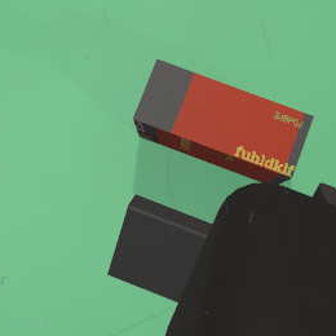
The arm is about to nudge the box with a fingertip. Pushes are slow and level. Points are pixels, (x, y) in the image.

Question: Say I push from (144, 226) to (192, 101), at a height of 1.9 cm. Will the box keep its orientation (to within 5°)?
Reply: No
